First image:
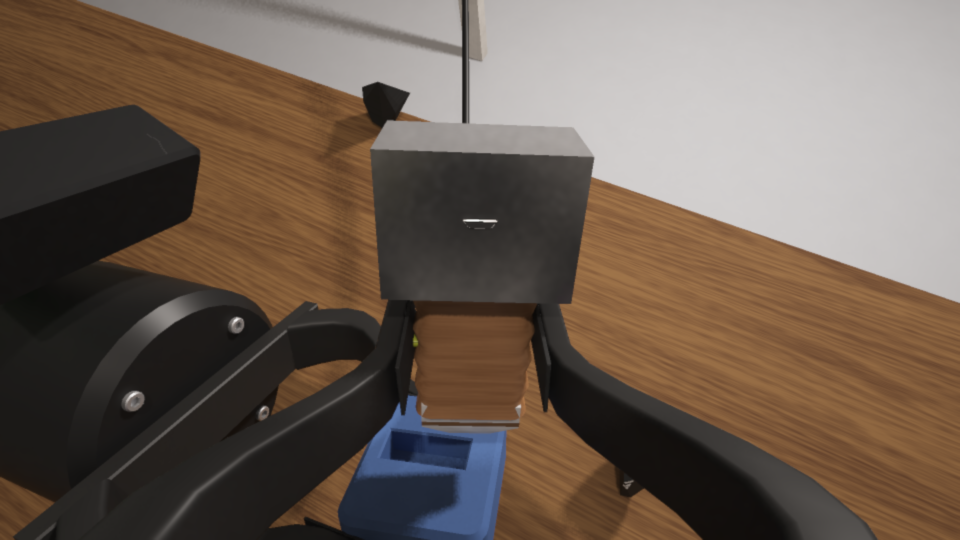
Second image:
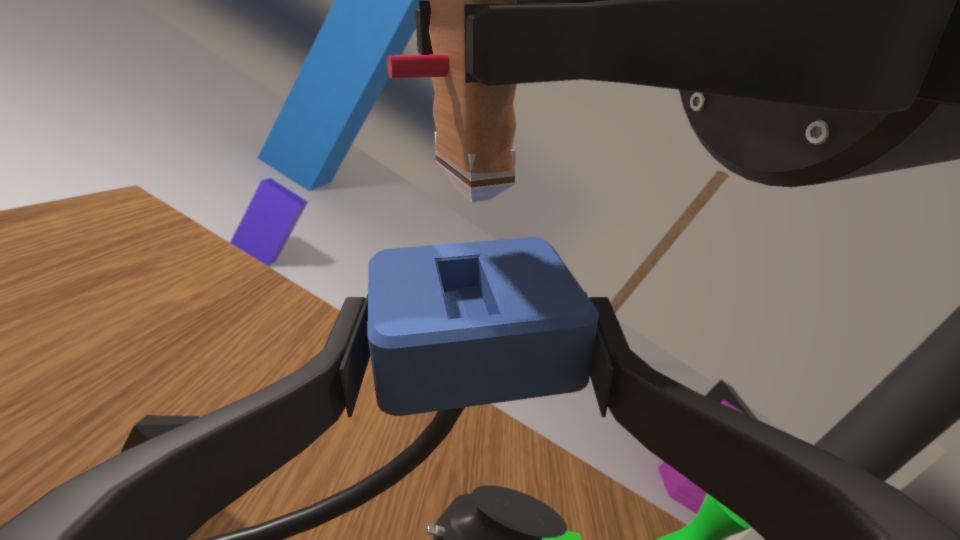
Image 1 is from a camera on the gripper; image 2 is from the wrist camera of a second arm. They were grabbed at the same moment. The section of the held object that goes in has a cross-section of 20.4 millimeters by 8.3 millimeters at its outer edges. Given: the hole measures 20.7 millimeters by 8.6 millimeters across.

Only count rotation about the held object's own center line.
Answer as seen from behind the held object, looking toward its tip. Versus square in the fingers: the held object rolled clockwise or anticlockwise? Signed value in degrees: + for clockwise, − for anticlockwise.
0
